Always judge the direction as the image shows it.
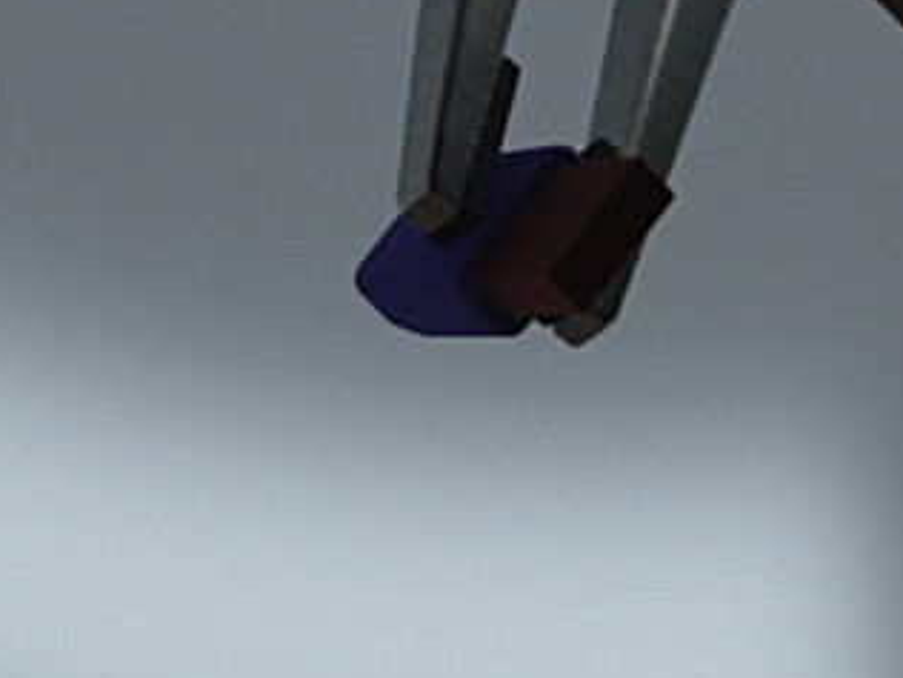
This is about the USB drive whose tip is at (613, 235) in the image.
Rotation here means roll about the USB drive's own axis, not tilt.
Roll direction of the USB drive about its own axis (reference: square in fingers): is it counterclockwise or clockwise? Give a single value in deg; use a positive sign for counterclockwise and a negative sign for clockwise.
-8
